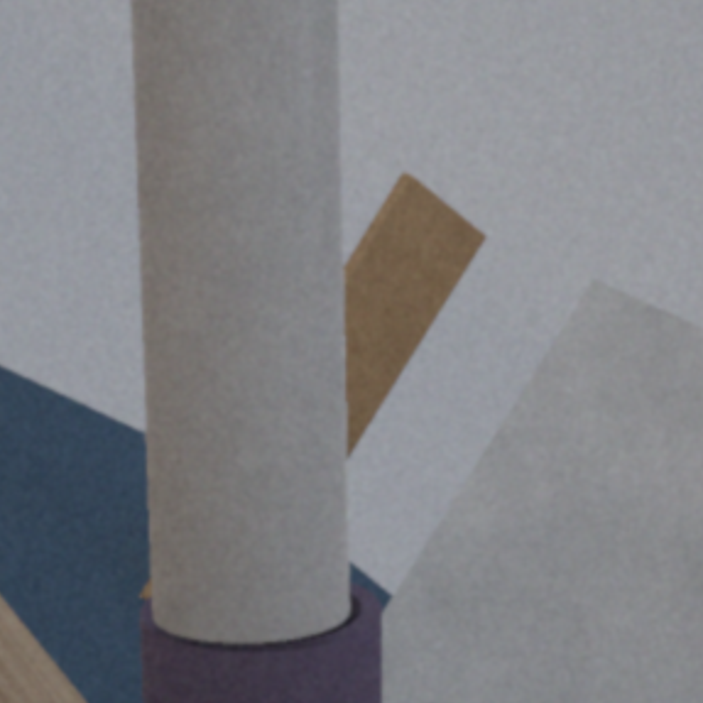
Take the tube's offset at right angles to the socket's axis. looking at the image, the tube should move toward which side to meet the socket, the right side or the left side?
the right side

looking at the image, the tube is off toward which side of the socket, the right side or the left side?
the left side

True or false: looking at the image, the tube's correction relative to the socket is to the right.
True

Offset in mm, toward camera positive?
1.9 mm

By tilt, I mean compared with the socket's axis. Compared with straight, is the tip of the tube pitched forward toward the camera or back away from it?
The tip is pitched forward toward the camera.

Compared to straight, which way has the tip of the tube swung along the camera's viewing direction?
Toward the camera

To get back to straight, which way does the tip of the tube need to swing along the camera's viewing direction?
Away from the camera
